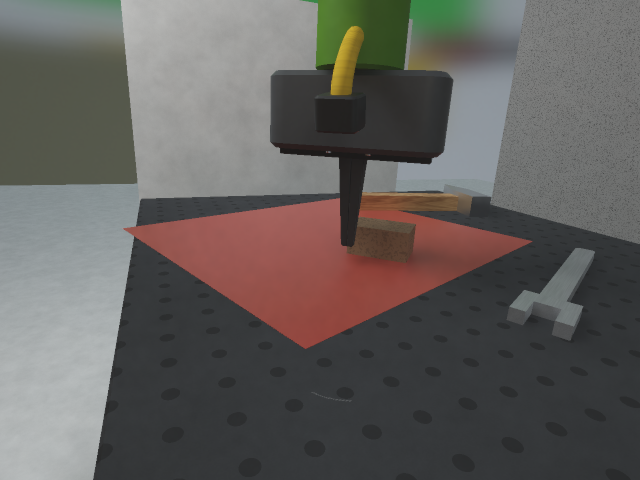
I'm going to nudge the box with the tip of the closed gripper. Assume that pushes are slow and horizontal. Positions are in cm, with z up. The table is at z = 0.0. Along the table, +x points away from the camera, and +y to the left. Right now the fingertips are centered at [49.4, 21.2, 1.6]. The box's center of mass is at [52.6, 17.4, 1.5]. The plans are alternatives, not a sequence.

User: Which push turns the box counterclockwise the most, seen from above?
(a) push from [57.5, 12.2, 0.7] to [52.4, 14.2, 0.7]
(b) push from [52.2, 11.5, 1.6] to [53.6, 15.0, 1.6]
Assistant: (b)

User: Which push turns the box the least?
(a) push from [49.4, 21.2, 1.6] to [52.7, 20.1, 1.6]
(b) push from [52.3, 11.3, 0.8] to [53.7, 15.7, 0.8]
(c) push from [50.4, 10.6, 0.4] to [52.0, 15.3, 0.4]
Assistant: (c)

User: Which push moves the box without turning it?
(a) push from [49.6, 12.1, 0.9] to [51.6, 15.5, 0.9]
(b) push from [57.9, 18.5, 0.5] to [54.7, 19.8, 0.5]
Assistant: (a)

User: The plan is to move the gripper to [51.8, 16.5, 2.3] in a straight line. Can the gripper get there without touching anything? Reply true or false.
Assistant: false

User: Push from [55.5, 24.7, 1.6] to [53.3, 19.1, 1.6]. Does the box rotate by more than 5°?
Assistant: No

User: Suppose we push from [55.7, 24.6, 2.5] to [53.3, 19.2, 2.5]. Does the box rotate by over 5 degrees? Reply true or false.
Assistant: false

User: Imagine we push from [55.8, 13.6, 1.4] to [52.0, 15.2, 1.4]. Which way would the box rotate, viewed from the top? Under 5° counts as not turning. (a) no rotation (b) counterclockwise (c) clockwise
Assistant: c

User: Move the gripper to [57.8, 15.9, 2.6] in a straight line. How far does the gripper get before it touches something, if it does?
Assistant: About 1.9 cm

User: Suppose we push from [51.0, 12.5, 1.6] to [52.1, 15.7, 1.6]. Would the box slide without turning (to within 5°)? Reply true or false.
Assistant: true

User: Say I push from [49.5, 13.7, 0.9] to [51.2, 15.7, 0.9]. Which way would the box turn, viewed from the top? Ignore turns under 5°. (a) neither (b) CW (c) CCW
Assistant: a
